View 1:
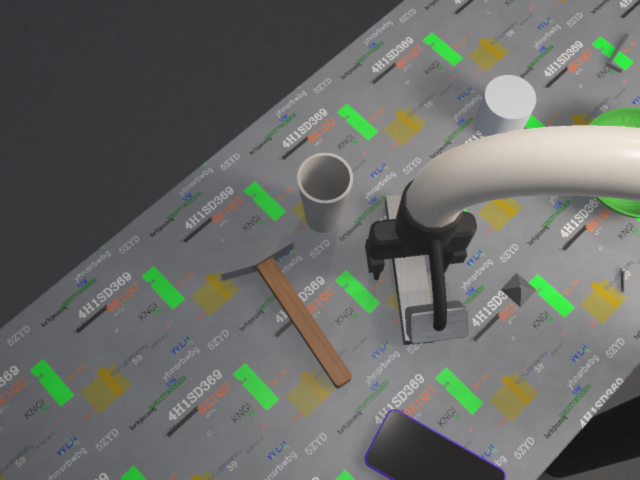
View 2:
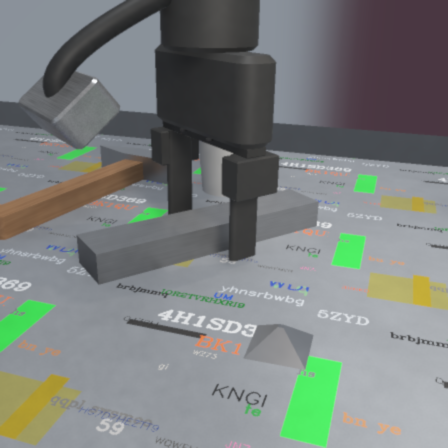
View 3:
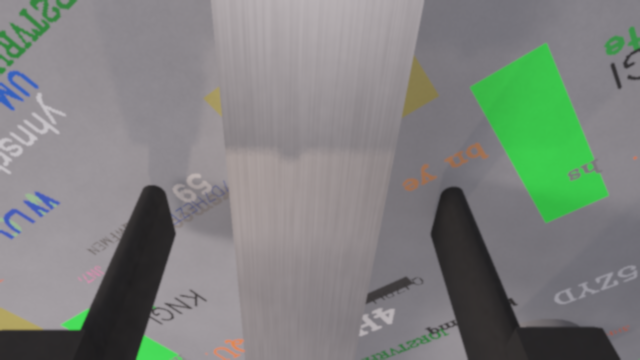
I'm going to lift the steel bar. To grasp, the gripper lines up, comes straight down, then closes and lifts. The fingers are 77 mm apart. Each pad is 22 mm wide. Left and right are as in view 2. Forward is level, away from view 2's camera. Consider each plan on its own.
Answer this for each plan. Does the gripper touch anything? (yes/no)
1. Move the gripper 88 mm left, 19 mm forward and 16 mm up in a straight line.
yes
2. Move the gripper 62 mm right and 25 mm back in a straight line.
yes
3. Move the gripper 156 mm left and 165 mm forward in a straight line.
yes
